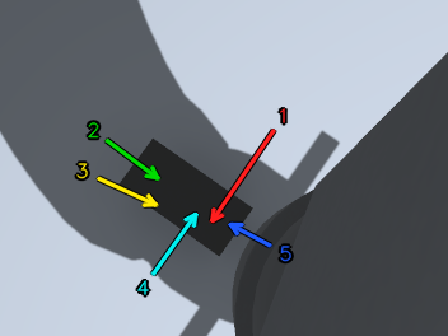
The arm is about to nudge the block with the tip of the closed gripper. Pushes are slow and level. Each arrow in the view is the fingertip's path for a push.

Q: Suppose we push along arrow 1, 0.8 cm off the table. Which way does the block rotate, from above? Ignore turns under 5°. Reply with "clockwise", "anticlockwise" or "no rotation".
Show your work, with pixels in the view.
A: The push goes from (273, 131) to (212, 220).
In the view, it goes mostly down.
The center of mass is at (188, 200).
The push's line passes right of the center of mass.
Pushing down, right of the center of mass, turns it clockwise.
Answer: clockwise
